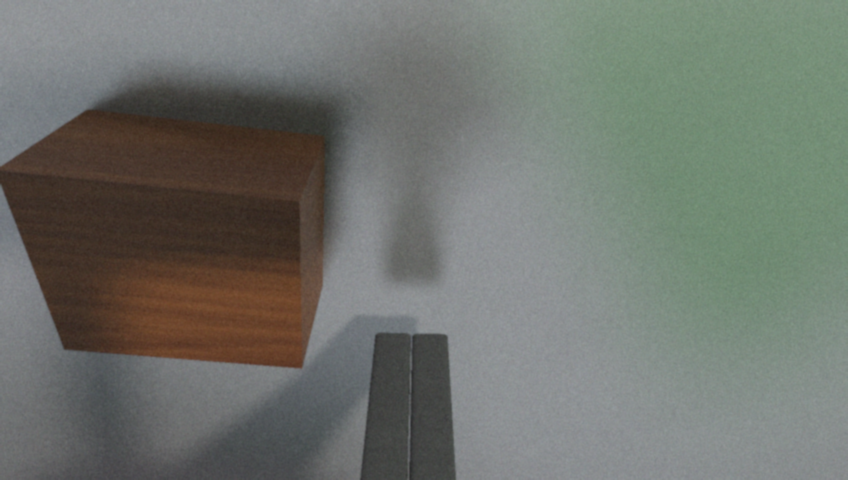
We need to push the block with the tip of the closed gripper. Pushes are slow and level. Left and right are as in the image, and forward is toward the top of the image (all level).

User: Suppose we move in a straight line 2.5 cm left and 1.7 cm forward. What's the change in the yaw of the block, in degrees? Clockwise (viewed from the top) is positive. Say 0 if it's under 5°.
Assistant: 0

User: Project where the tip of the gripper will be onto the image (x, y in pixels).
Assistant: (283, 288)

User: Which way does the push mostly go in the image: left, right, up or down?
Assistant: left

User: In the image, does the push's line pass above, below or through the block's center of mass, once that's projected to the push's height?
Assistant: Through it

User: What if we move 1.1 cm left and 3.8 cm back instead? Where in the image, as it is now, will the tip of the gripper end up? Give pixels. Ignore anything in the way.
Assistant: (371, 455)

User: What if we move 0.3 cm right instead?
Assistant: (425, 350)

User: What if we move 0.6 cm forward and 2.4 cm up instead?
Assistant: (408, 429)

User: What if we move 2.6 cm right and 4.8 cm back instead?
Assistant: (510, 476)

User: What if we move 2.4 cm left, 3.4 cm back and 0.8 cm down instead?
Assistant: (322, 417)
